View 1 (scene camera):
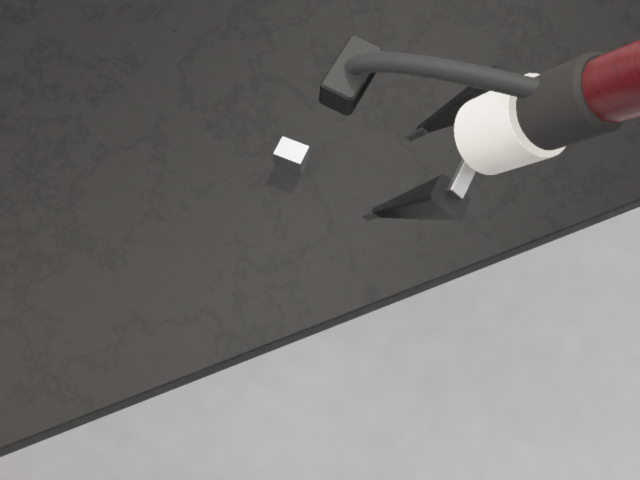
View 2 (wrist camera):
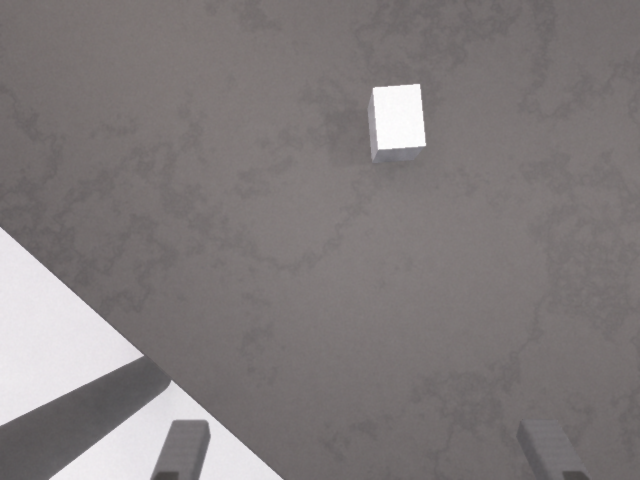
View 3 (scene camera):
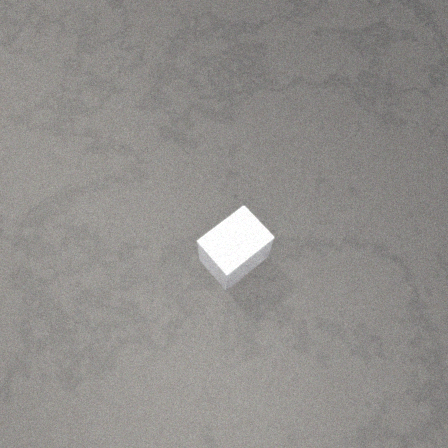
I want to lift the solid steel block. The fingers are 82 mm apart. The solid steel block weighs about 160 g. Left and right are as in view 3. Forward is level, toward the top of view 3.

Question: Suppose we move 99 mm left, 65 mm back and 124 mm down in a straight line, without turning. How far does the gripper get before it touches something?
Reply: About 166 mm
